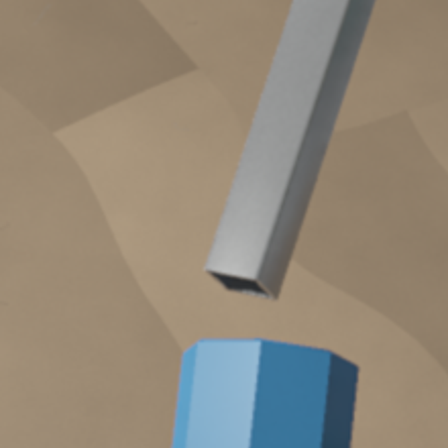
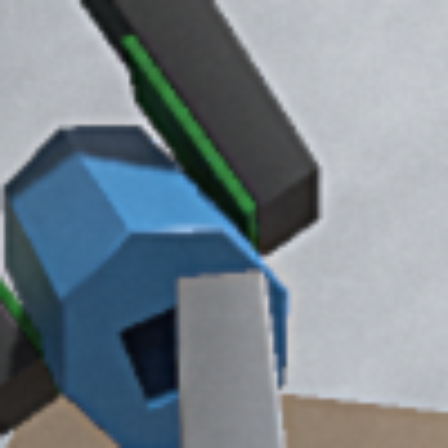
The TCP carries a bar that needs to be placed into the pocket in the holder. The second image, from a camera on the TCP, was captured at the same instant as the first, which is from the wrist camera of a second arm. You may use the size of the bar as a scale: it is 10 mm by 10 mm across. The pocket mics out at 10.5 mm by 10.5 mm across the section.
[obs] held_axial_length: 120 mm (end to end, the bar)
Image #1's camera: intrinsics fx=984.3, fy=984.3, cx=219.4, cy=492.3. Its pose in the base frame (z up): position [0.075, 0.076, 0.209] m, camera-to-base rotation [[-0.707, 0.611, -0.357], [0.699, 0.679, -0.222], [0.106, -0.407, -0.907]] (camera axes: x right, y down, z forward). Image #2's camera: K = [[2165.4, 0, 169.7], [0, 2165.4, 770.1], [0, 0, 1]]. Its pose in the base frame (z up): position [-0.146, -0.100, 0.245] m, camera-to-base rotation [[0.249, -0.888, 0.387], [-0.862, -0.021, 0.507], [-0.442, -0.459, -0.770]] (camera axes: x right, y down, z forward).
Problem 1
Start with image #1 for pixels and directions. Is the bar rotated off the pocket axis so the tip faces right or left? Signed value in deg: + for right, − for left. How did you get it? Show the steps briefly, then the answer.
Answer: Tip at (241, 285)
30 mm back along its center line: (297, 113)
If it were straight, that would be at (261, 105)
The difference has a component of 37.3 px right
At about 6.1 px/mm, that's 37.3 / 6.1 = 6.1 mm
Its back end leans asin(6.1 / 30) = 12° that way, so its tip points left
Answer: -12
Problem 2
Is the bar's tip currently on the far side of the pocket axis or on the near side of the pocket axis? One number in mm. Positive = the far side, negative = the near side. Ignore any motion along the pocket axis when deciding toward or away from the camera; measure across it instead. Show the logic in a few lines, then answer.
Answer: Image #1: tip at (241, 285), pocket at (274, 358)
Image #2: tip at (223, 316), pocket at (174, 353)
Let g be the gap along the axis, d the offset away from image #1's camera, and s the offset to the right in image #1
s ≈ -6.7 mm
In image #1 it looks 11.2 mm out along the axis: 0.98 g - 0.19 d = 11.2
In image #2 it looks -0.4 mm out along the axis: 0.35 g + 0.94 d - 0.03 s = -0.4
Solving: g = 10.5 mm, d = -4.6 mm
Answer: -4.6
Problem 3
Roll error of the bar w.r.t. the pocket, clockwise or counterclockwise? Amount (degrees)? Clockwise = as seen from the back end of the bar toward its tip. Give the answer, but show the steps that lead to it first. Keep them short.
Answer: Across its tip, its midline runs from (214, 279) to (268, 290)
Matched to the pocket, that would run from (212, 277) to (270, 293)
So it's rolled about 15° clockwise
Answer: Clockwise, 15°
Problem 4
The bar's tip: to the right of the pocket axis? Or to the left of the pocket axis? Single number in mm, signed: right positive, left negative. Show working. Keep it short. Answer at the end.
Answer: Tip at (241, 285), pocket at (274, 358)
Gap along the axis ≈ 10.6 mm
Pushed straight in, it lands at (234, 349)
Its miss has a component of 40.8 px left
Scale that way ≈ 6.09 px/mm
Offset = 40.8 / 6.09 = 6.7 mm
Answer: -6.7
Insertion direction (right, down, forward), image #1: [-0.11, 0.99, -0.05]
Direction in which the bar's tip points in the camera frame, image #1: [-0.31, 0.95, -0.04]
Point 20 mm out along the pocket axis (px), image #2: (208, 407)
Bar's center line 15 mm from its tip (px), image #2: (227, 371)
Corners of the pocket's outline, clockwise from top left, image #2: (117, 331), (199, 294), (230, 374), (150, 410)
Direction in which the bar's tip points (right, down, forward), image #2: [-0.01, -0.56, 0.83]
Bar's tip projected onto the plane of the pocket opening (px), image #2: (205, 291)
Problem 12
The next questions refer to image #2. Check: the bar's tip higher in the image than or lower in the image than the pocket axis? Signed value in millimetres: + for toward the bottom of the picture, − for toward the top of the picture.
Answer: -7.2
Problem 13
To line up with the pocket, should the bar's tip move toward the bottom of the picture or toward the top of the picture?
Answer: Down
